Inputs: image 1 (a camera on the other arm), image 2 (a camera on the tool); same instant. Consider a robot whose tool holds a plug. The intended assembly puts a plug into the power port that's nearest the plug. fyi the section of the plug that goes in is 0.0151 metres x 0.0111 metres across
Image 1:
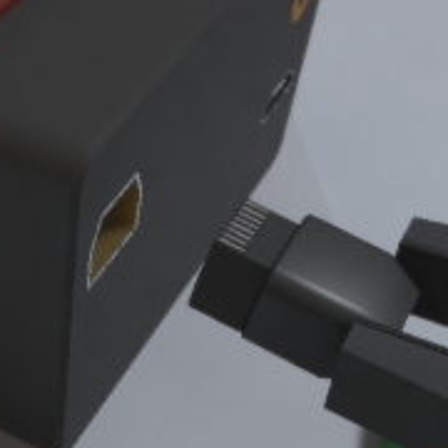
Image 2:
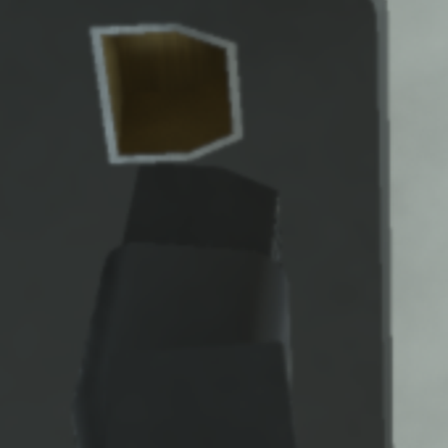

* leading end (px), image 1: (218, 247)
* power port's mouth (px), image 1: (115, 227)
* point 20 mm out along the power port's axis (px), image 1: (237, 276)
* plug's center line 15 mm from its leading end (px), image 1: (313, 295)
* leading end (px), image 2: (213, 229)
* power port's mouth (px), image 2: (169, 94)
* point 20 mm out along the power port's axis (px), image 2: (162, 268)
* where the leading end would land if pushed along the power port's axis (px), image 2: (213, 90)
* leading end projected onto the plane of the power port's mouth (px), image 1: (117, 206)

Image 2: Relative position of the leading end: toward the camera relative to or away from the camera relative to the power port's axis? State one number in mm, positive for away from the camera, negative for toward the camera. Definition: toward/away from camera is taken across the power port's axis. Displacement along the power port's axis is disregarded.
-0.6

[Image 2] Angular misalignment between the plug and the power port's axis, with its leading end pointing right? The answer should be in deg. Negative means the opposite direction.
6.7

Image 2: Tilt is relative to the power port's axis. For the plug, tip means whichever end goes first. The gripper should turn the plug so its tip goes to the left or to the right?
So the tip goes to the left.

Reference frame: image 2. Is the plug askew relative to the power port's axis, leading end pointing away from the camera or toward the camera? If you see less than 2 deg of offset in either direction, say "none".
none

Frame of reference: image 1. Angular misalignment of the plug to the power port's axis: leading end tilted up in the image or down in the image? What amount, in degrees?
4.8 deg up

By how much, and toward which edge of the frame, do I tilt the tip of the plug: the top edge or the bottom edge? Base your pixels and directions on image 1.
4.8° toward the bottom edge

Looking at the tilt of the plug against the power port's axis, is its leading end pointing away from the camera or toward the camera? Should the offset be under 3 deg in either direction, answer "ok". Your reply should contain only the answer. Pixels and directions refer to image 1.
toward

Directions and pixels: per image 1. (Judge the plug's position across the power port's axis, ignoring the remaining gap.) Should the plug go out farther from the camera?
Yes

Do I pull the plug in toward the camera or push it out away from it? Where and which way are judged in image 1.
Push it out away from the camera, 3.0 mm.

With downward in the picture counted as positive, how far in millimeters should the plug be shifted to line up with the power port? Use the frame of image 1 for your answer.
+2.9 mm
